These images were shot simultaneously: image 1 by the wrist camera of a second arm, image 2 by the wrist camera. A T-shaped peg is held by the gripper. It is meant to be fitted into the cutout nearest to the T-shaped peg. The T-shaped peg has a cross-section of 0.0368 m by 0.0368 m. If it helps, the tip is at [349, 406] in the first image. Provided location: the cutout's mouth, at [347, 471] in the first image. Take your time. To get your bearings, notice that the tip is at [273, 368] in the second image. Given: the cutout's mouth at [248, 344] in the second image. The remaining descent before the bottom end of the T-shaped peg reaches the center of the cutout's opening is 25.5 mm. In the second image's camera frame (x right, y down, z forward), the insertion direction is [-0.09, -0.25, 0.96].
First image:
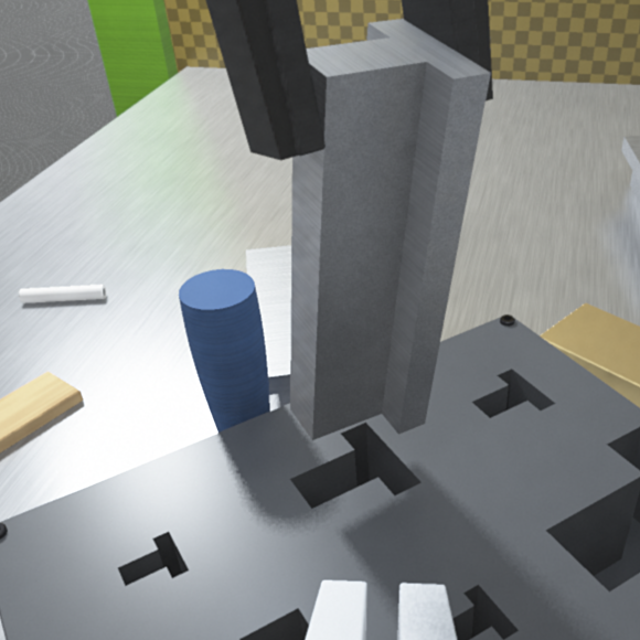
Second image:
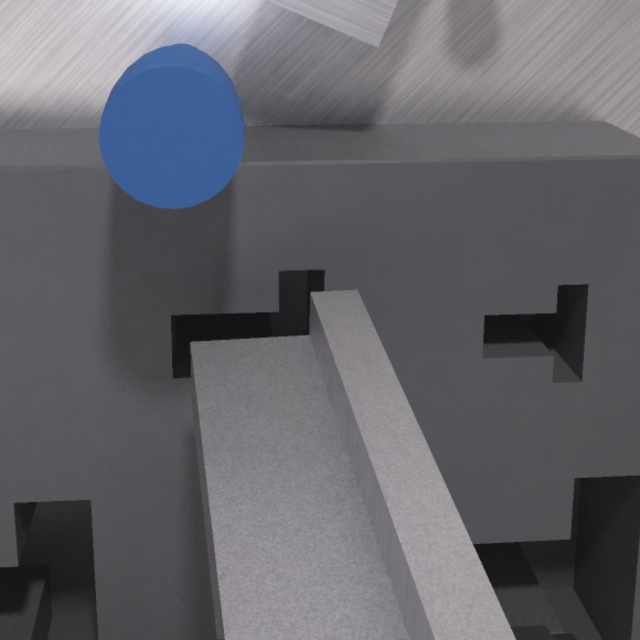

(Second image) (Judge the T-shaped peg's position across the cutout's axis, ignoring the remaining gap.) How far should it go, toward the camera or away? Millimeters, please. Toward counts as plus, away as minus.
-3 mm

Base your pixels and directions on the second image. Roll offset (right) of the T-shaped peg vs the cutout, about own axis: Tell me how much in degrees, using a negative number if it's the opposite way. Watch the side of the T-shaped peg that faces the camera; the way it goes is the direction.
0.0

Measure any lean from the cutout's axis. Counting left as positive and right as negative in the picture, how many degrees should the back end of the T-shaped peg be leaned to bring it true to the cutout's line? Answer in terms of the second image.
2.7°

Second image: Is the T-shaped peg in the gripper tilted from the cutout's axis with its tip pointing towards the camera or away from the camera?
towards

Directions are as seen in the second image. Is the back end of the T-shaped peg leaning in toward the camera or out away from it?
away

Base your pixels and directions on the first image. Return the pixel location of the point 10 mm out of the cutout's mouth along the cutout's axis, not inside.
[346, 451]

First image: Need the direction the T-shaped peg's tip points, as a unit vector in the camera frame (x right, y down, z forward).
[-0.09, 0.72, 0.68]

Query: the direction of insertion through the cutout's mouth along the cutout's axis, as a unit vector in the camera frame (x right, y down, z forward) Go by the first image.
[0.03, 0.78, 0.63]

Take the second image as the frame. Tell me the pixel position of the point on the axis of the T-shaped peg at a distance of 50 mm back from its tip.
[308, 504]

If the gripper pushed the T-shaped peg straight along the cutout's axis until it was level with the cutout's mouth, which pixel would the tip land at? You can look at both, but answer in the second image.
[267, 329]

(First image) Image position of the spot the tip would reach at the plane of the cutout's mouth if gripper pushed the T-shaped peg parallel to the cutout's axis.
[353, 460]

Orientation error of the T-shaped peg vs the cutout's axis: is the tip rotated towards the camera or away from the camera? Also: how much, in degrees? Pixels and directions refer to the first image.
away, 4.9 degrees

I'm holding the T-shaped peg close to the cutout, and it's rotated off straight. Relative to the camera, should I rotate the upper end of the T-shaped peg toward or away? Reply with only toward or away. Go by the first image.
away
